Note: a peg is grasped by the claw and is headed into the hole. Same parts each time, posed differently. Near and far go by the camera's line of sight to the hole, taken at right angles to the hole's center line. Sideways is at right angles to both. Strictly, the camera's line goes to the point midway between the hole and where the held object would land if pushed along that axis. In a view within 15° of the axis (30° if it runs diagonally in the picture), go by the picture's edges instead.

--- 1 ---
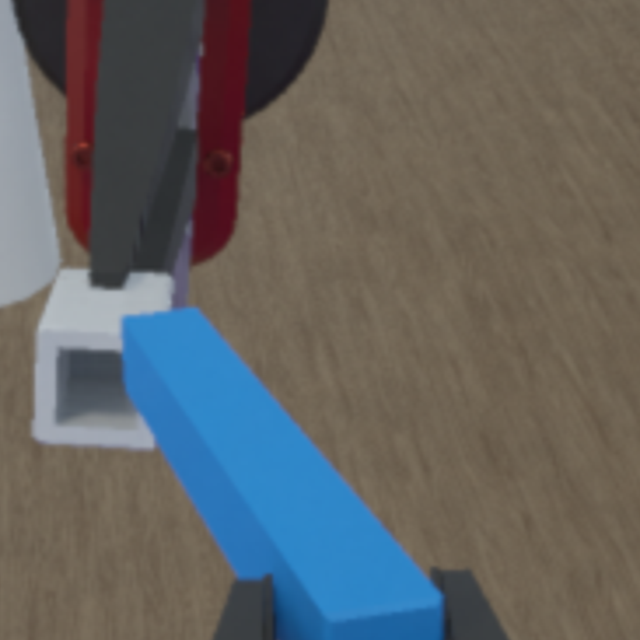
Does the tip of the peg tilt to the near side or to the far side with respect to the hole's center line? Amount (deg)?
Far side, 6°

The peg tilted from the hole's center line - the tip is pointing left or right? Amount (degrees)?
Left, 13°

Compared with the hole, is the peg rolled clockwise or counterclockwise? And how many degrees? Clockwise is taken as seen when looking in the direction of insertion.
Counterclockwise, 7°

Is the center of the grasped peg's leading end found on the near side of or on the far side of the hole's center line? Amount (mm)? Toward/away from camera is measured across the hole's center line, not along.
Near side, 9.4 mm

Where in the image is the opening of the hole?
(97, 389)

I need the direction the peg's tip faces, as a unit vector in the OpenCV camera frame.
[-0.21, -0.21, 0.96]

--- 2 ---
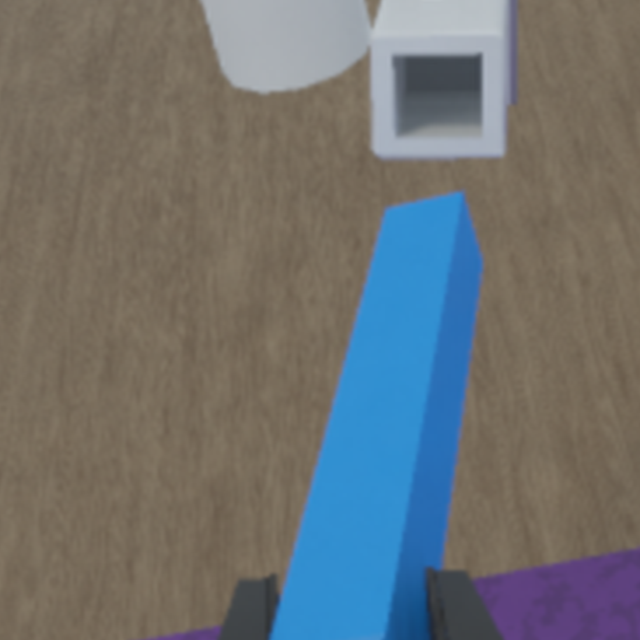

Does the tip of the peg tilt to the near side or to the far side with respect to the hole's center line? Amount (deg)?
Near side, 1°

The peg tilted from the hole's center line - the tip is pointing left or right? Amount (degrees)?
Right, 1°

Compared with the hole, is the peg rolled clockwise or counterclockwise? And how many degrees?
Counterclockwise, 14°

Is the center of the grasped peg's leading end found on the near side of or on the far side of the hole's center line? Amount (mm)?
Far side, 12.8 mm

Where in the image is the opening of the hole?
(437, 96)

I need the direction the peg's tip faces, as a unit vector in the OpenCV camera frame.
[0.19, -0.39, 0.90]

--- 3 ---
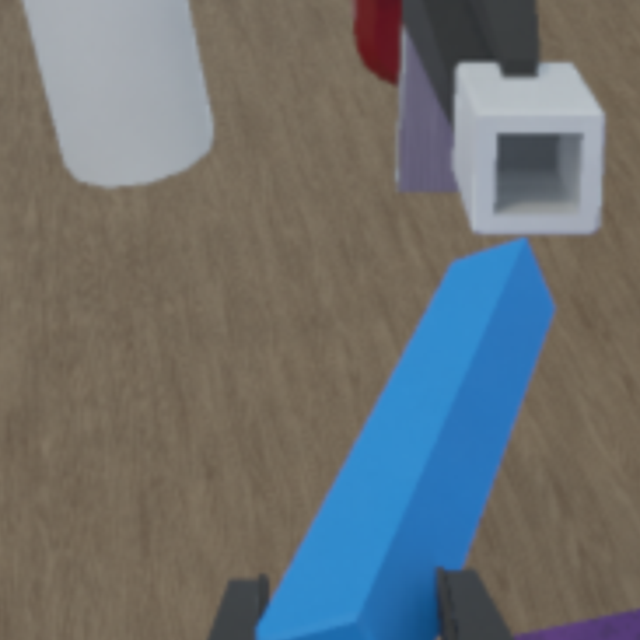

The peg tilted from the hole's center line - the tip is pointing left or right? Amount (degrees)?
Right, 14°

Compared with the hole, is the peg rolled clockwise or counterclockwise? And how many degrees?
Counterclockwise, 24°

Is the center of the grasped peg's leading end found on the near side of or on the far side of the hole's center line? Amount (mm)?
Far side, 6.0 mm

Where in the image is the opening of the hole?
(538, 173)

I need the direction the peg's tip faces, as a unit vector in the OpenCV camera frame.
[0.29, -0.31, 0.91]

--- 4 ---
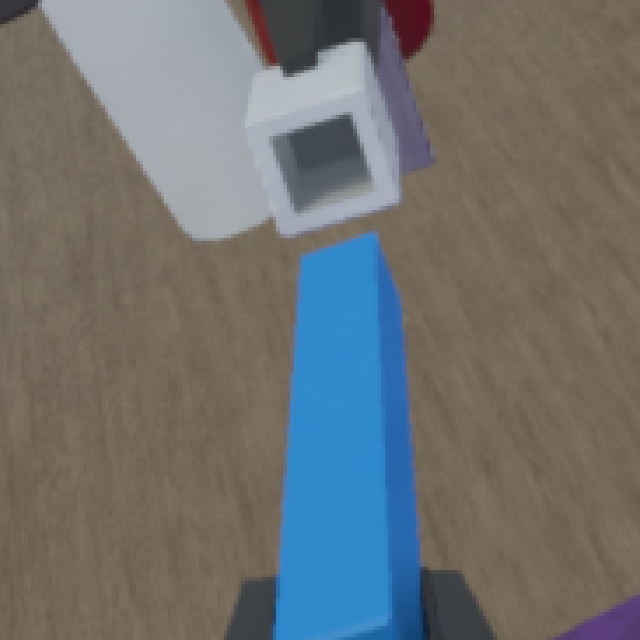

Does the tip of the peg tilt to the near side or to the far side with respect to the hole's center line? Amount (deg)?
0°

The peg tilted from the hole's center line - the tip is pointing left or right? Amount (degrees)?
0°

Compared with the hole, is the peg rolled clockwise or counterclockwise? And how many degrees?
Counterclockwise, 2°

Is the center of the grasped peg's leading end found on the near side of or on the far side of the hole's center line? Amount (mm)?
Far side, 9.9 mm

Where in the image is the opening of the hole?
(323, 164)

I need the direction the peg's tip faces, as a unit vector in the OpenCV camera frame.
[0.07, -0.32, 0.94]

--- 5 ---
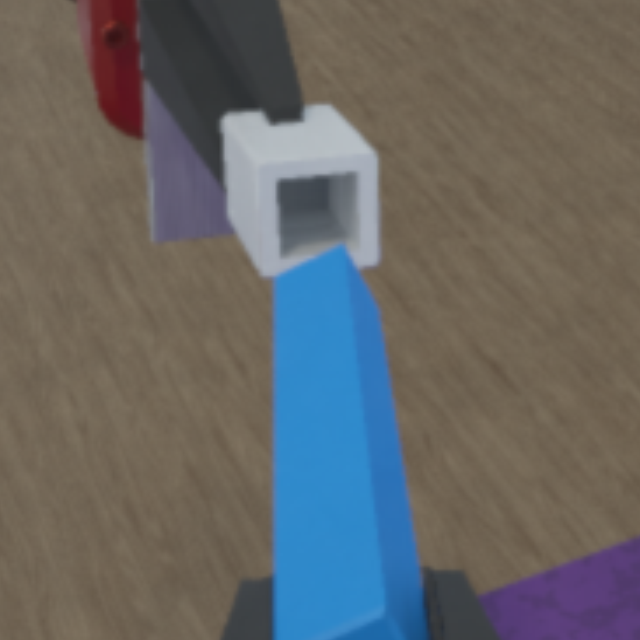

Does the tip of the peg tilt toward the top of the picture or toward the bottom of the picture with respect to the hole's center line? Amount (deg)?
0°

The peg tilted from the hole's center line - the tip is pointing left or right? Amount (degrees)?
Right, 10°

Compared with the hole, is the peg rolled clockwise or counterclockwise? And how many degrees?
Counterclockwise, 24°

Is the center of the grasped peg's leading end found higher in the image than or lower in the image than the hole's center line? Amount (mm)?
Lower, 4.4 mm

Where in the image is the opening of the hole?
(318, 215)

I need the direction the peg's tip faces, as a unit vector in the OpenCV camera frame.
[0.04, -0.30, 0.95]

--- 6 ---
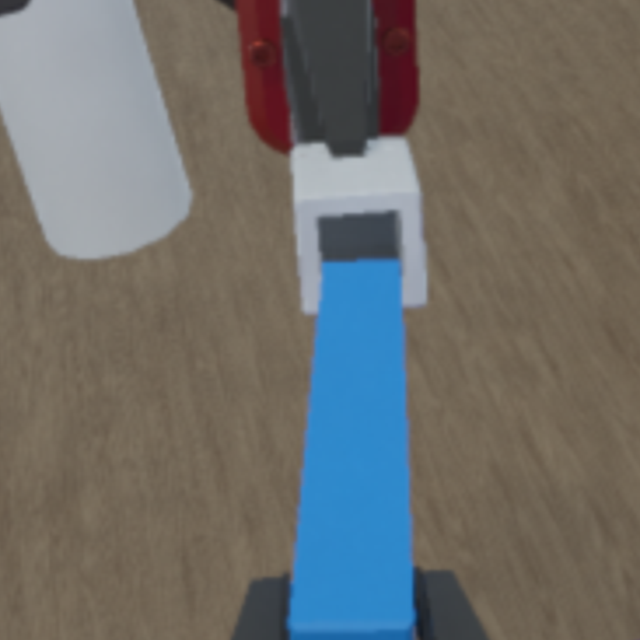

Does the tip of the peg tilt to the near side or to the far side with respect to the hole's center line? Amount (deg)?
Far side, 1°

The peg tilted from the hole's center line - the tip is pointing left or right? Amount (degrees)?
Right, 3°

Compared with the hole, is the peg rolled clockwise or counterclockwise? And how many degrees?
Clockwise, 2°

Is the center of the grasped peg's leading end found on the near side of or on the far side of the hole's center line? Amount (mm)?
Far side, 1.4 mm

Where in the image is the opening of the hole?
(361, 253)

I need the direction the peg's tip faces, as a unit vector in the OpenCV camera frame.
[0.09, -0.29, 0.95]

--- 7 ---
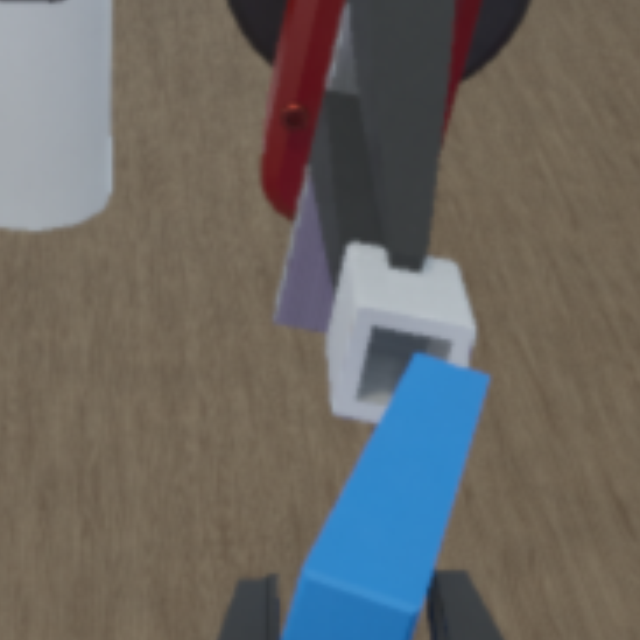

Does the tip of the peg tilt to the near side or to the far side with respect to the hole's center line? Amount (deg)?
Far side, 12°

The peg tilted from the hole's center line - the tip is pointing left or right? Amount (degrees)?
Right, 7°

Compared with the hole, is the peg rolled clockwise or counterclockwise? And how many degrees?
Clockwise, 4°

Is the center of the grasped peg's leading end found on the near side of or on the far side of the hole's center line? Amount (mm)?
Near side, 0.9 mm

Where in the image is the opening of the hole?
(403, 371)

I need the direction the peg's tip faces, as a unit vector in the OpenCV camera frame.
[0.20, -0.13, 0.97]
